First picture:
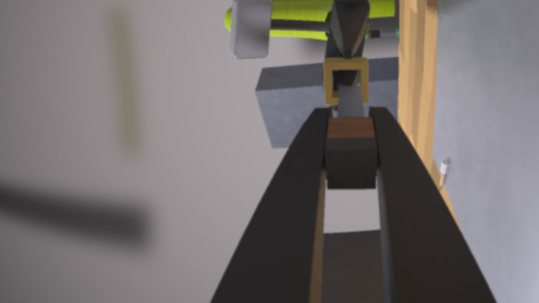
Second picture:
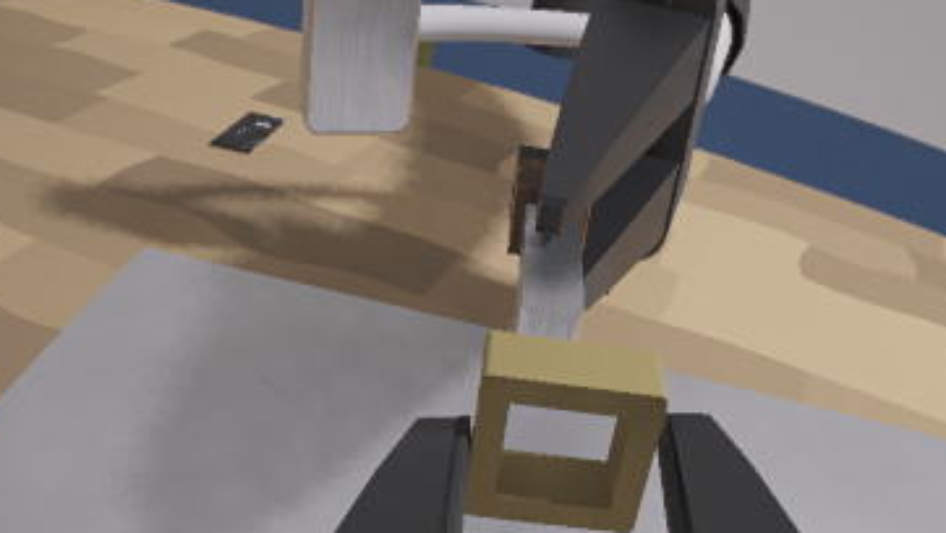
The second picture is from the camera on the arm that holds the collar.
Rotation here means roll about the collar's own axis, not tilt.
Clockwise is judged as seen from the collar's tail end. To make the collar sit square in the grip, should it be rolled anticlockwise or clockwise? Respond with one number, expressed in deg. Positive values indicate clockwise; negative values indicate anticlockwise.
-10
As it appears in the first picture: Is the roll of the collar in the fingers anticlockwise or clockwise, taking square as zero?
anticlockwise
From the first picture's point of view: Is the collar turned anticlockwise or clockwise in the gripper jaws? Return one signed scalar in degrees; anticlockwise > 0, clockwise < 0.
10
